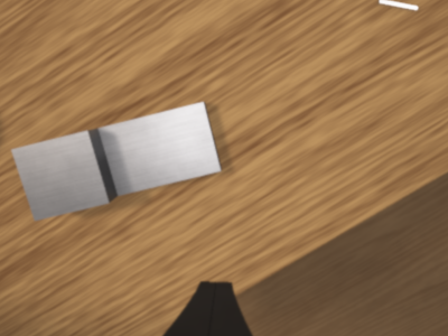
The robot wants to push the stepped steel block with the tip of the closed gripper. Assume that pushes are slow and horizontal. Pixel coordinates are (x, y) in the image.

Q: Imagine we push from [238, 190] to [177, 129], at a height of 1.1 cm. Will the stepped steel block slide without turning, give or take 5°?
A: No.
